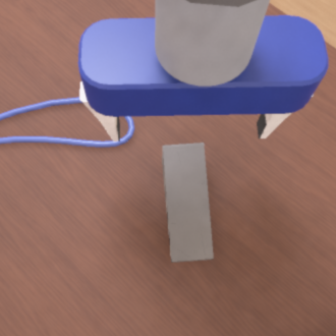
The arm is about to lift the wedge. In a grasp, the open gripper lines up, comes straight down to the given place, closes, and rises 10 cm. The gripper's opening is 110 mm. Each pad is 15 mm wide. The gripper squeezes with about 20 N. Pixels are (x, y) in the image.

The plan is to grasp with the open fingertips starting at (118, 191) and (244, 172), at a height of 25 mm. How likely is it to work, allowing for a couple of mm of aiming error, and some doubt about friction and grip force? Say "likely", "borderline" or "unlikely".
borderline
